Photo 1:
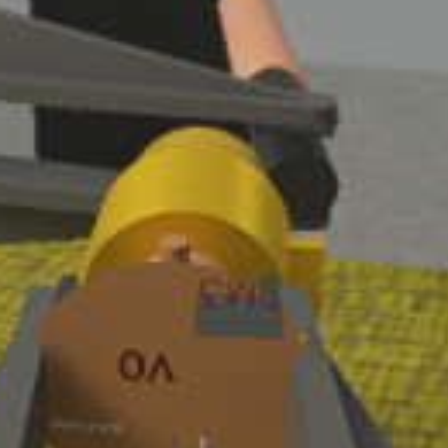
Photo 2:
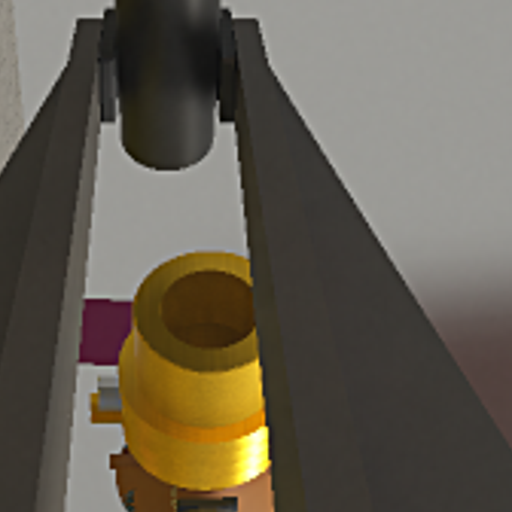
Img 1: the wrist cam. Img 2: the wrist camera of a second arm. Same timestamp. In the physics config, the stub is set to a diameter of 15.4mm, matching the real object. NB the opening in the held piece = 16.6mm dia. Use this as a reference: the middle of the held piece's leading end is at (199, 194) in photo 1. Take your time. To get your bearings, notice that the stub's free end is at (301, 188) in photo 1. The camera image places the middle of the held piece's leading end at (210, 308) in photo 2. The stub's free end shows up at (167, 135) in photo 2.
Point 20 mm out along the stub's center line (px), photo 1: (313, 229)

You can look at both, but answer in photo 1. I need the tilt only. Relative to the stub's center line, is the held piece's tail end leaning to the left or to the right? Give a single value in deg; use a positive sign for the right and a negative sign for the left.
-4
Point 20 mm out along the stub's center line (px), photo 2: (167, 206)
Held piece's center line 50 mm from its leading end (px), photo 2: (203, 440)

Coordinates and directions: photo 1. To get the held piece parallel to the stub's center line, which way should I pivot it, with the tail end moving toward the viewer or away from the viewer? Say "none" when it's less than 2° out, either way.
none

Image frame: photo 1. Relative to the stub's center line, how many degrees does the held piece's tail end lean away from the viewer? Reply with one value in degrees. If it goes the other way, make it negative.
-1
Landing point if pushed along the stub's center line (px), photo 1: (197, 155)

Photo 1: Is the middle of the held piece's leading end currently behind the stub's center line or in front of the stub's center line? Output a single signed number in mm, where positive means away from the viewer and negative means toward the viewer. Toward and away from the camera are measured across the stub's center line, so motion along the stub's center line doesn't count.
-11.5

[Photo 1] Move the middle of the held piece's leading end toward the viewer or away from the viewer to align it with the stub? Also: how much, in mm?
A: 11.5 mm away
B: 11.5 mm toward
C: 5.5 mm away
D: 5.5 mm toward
A
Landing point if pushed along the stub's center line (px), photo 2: (215, 240)
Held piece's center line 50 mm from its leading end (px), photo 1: (180, 328)
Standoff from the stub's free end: 20.6 mm
